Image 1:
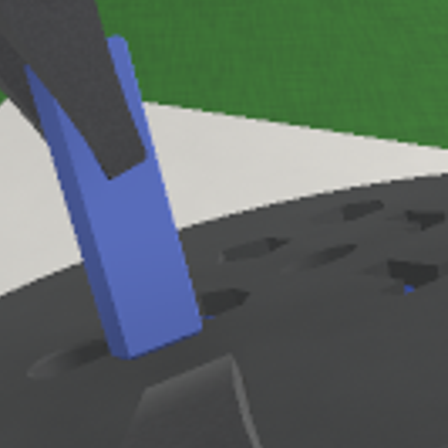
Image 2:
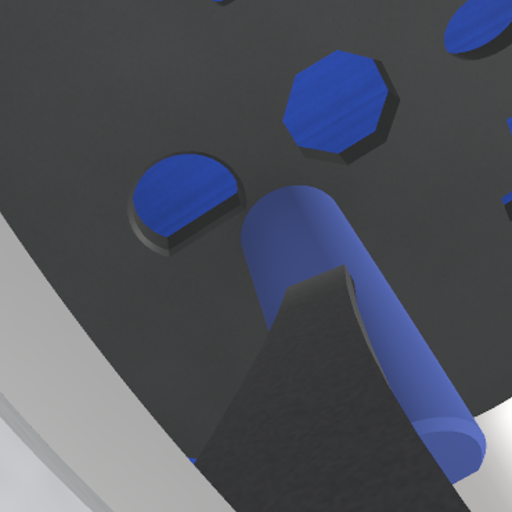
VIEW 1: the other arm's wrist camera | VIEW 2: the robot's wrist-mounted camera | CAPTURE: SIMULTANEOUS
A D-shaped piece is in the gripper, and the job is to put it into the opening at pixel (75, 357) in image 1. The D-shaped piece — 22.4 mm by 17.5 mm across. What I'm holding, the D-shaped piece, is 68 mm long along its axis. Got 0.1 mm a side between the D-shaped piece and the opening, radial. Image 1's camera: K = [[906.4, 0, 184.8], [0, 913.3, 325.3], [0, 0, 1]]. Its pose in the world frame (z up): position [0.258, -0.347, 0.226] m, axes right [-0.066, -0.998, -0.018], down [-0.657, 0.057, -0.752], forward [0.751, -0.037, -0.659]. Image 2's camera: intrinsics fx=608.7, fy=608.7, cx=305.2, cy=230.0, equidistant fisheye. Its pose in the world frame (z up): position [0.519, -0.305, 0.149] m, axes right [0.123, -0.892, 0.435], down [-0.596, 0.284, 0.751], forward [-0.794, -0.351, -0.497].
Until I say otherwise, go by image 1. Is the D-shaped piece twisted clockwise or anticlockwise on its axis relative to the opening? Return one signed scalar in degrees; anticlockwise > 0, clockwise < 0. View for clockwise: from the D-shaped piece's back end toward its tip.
-4

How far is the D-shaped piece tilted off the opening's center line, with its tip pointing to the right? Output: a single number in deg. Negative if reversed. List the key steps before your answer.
Tip at x=157, y=342
30 mm back along its center line: x=122, y=219
If it were straight, that would be at x=122, y=219
The difference has a component of 0.0 px to the left
At about 4.44 px/mm, that's 0.0 / 4.44 = 0.0 mm
Its back end leans asin(0.0 / 30) = 0° that way
Answer: 0

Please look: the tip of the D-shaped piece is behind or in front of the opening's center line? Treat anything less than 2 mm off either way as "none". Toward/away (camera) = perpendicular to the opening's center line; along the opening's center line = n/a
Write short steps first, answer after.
Image 1: tip at x=157, y=342, opening at x=75, y=357
Image 2: tip at x=291, y=230, opening at x=187, y=207
Let g be the gap along the axis, d the offset away from image 1's camera, and s the offset to the right in image 1
s ≈ 19.7 mm
In image 1 it looks -2.5 mm out along the axis: 0.96 g + 0.28 d - 0.01 s = -2.5
In image 2 it looks 8.6 mm out along the axis: 0.45 g - 0.88 d - 0.11 s = 8.6
Solving: g = 1.0 mm, d = -11.7 mm
Answer: In front
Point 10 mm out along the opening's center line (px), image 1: x=63, y=319
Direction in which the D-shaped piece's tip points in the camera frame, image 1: [0.26, 0.92, 0.28]
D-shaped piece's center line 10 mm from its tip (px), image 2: x=302, y=254
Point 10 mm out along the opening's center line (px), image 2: x=191, y=230
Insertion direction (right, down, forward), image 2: [-0.25, -0.48, 0.84]
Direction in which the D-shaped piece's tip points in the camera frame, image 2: [-0.25, -0.48, 0.84]
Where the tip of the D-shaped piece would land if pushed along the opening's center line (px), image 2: x=290, y=228
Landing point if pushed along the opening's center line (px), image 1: x=158, y=347
